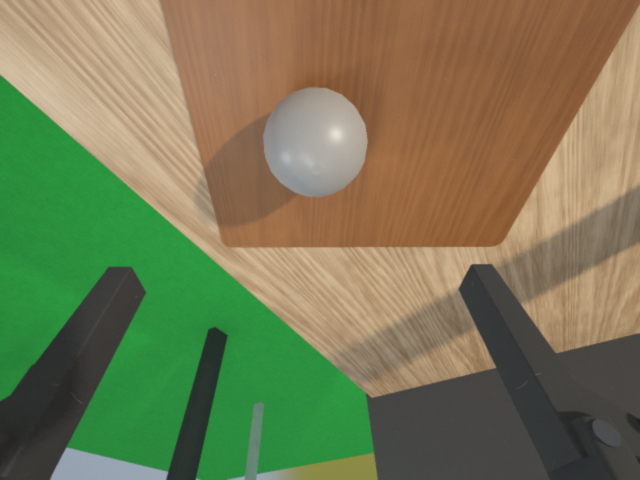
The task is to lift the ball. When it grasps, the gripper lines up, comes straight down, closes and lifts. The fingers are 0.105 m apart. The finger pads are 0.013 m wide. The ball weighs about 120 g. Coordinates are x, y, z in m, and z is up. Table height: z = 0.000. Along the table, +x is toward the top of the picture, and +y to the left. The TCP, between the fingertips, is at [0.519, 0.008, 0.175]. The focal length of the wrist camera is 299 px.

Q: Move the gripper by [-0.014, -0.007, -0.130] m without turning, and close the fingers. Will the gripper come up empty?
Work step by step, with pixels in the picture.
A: Open fingertips: [238, 147] and [393, 148]
Their height above the table: 0.046 m
Way in: clear.
The fingers overlap it by 0.027 m from their tips.
Width at the pads: 0.069 m
Once gripped, the pads press on it about 10° from head-on.
Weight: about 120 g
Center of mass: [315, 145], 0.003 m horizontally from the middle of where it's gripped
The pads can hold that.
Answer: No

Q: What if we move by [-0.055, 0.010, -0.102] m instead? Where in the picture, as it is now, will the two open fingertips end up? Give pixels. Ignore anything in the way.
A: [218, 221] and [368, 221]

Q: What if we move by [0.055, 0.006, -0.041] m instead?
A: [105, 56] and [450, 62]

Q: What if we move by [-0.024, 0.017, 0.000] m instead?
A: [118, 325] and [398, 321]

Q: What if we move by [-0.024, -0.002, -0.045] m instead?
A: [202, 241] and [416, 240]

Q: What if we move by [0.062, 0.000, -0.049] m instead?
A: [126, 23] and [465, 30]

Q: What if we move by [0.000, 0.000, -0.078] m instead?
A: [204, 164] and [405, 165]

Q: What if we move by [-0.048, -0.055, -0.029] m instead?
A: [312, 296] and [516, 294]
